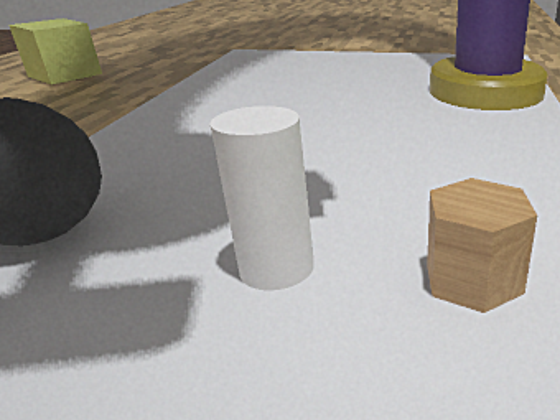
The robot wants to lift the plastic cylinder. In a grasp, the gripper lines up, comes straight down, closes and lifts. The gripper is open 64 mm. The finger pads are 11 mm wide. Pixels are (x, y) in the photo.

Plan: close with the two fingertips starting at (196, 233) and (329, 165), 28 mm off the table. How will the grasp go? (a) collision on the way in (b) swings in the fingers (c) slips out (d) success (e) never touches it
d
